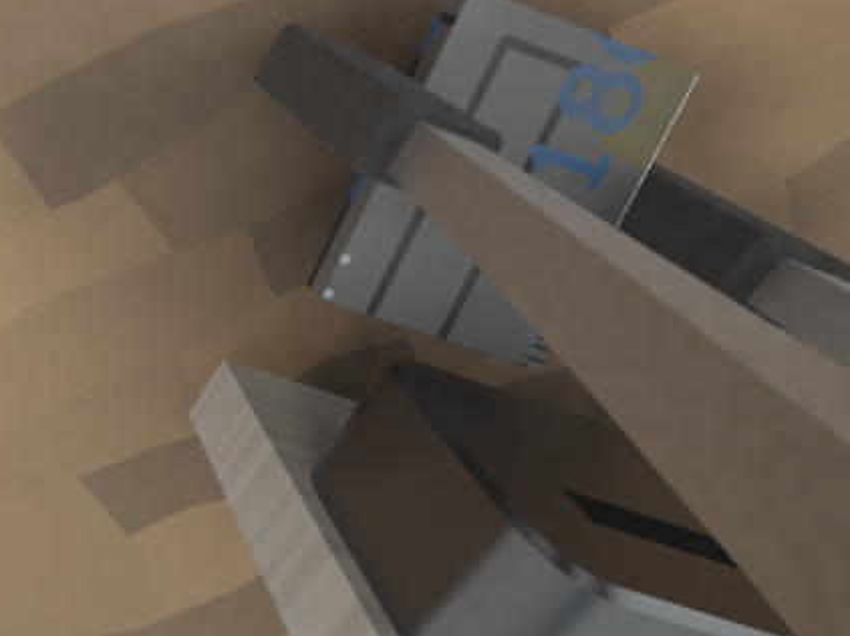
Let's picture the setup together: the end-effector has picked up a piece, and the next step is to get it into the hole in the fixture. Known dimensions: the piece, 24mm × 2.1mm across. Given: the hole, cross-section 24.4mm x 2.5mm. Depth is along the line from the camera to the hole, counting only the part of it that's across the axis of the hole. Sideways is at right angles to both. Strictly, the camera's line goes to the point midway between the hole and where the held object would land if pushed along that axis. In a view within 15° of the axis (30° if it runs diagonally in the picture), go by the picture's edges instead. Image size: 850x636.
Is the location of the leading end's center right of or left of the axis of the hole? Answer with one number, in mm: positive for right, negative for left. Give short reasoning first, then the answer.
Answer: Leading end at (422, 329), hole at (702, 545)
Gap along the axis ≈ 2.6 mm
Pushed straight in, it lands at (407, 349)
Its miss has a component of 349.0 px left
Scale that way ≈ 17.82 px/mm
Offset = 349.0 / 17.82 = 19.6 mm
Final answer: -19.6
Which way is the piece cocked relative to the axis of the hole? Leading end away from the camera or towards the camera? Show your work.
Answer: If it were straight, the piece would be seen about 70° from end-on
It's seen about 74° from end-on
Its back end leans 74 - 70 = 4° away from the camera, so its leading end points towards the camera
Final answer: towards
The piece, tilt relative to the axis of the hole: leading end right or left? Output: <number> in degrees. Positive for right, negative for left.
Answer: 7
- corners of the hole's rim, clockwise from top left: (560, 487), (803, 566), (845, 602), (592, 522)
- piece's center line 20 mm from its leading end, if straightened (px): (546, 160)
